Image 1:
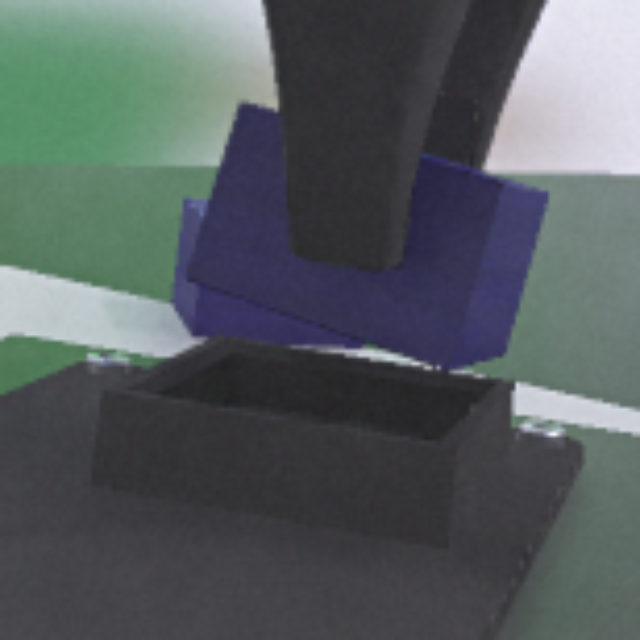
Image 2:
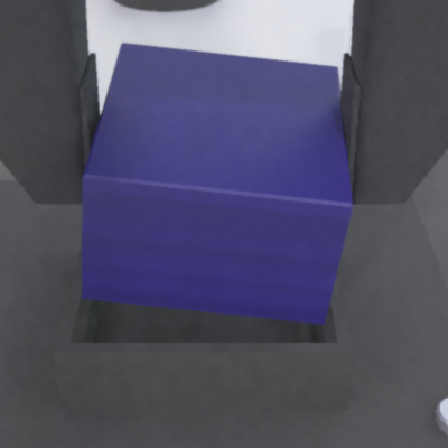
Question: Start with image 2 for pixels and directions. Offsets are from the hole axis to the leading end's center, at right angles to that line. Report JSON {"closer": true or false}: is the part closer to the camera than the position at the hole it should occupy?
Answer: {"closer": true}
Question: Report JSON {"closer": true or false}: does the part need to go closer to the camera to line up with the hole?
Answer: {"closer": false}
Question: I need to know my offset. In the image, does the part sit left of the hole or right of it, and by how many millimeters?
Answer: Right of it, 0.7 mm
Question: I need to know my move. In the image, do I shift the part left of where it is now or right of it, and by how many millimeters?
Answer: Left of it, 0.7 mm
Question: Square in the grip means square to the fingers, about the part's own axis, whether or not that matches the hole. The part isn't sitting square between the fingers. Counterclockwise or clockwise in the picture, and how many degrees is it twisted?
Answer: Clockwise, 3°
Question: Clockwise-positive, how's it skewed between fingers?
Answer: +3°
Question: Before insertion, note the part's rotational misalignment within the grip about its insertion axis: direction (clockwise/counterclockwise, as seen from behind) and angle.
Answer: Clockwise, 3°
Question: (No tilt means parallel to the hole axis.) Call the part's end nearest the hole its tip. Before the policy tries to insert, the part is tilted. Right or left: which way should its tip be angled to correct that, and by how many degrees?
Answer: Right, 5 degrees
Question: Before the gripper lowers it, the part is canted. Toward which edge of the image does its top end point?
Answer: Right
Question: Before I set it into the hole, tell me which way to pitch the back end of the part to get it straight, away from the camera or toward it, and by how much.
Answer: Away from the camera by 10°
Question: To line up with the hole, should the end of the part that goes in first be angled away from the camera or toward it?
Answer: toward
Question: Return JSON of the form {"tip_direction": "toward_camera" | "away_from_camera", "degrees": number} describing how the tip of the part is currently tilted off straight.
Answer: {"tip_direction": "away_from_camera", "degrees": 10}
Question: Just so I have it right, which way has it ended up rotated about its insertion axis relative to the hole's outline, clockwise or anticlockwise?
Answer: Clockwise
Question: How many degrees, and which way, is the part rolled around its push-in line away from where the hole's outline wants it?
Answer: 3° clockwise.
